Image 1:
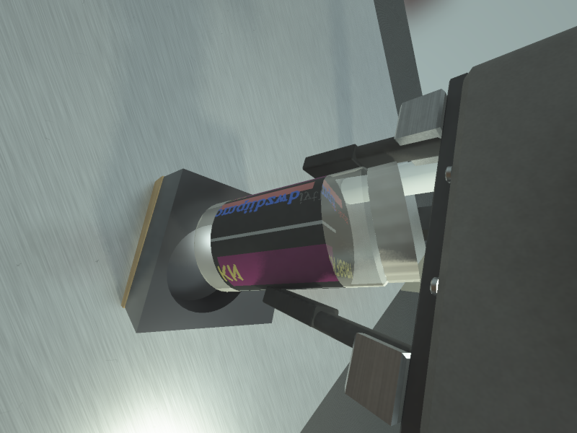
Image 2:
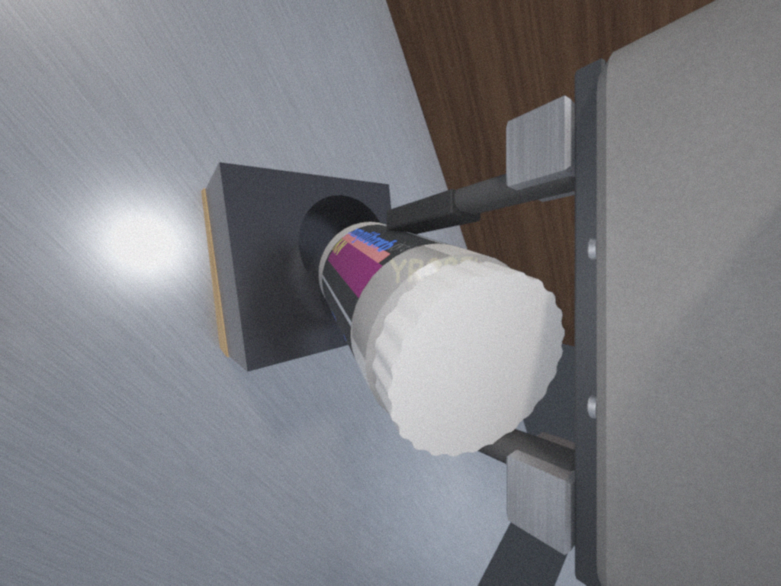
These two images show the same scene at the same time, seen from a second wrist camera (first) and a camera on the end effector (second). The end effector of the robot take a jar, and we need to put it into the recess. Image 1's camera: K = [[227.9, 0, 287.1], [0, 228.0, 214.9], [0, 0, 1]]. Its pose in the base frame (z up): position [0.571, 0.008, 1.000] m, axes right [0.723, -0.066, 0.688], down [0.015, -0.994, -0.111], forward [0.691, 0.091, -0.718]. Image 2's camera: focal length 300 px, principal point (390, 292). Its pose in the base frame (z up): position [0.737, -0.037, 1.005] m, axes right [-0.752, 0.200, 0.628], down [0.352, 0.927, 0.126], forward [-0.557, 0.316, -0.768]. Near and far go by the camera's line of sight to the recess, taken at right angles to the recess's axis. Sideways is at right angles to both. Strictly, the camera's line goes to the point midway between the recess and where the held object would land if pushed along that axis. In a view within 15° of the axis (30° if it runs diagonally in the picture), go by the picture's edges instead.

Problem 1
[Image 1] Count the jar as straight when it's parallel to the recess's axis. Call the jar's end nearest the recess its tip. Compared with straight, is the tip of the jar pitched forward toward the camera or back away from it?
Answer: The tip is pitched forward toward the camera.

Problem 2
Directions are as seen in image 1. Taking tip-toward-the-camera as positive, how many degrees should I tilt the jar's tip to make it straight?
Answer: -16 degrees

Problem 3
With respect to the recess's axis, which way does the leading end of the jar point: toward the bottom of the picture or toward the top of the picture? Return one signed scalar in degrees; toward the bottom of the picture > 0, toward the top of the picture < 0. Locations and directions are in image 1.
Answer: 18

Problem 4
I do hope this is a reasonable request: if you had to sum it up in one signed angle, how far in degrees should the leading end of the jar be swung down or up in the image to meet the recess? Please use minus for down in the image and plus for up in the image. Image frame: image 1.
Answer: +18°

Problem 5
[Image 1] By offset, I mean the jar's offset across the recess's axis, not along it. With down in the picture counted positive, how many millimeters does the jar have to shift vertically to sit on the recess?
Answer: 16.2 mm

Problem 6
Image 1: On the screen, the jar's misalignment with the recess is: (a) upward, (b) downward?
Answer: (a) upward
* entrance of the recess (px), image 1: (214, 267)
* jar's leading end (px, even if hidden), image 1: (227, 246)
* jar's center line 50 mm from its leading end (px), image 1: (295, 236)
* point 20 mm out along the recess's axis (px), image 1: (227, 273)
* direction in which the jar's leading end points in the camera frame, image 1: [-0.88, 0.17, 0.43]
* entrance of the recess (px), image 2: (347, 246)
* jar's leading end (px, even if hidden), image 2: (368, 272)
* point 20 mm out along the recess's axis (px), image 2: (365, 242)
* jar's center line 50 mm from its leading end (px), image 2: (401, 300)
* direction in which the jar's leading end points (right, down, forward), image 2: [-0.35, -0.30, 0.89]
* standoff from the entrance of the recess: 15.7 mm
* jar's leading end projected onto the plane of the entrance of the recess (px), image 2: (354, 273)
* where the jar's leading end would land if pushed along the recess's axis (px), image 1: (216, 243)
